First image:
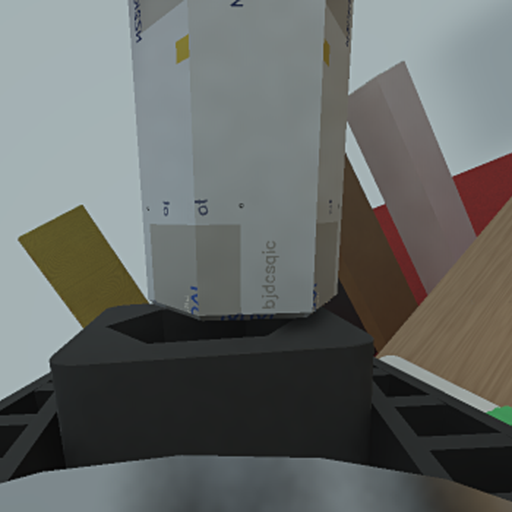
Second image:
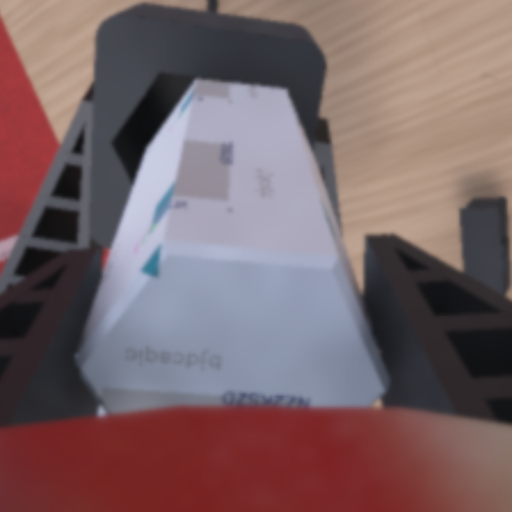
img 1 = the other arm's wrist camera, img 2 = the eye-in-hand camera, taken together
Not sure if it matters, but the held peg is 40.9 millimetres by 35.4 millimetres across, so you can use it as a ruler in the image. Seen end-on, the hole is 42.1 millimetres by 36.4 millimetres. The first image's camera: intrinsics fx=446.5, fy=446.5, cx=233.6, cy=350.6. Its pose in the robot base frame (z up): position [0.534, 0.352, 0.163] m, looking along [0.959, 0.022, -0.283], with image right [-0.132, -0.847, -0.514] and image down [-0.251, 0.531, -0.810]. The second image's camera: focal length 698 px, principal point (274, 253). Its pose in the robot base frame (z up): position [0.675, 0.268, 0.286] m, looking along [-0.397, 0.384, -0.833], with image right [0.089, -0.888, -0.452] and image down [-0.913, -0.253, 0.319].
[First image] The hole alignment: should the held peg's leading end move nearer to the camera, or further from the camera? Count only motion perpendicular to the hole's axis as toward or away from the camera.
nearer

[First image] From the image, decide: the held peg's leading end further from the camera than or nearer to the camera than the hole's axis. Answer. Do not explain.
further

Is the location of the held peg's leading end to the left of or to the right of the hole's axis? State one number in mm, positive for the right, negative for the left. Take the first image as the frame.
8.6

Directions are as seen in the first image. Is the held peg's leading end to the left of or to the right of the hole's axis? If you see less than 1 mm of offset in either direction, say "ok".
right

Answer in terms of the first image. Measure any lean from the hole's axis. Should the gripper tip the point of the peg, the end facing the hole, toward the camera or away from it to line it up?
Toward the camera

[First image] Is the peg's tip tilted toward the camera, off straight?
No.

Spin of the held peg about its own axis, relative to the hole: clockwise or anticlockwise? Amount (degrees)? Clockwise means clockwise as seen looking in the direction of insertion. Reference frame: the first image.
0°

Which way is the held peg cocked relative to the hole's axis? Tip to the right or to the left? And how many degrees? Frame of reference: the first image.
left, 2°

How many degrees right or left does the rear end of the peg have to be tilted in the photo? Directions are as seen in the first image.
2° left.
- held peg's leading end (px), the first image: (244, 302)
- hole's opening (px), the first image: (205, 320)
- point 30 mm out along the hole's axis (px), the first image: (195, 170)
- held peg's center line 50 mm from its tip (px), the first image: (243, 32)
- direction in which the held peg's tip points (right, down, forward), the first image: [0.01, 0.96, 0.29]
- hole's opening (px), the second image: (197, 153)
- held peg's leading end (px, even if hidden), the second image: (233, 156)
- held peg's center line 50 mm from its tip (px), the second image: (234, 246)
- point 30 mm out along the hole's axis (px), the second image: (187, 193)
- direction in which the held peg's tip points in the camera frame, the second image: [-0.06, -0.44, 0.90]
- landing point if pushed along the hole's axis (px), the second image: (234, 153)
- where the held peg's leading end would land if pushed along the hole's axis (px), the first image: (244, 316)
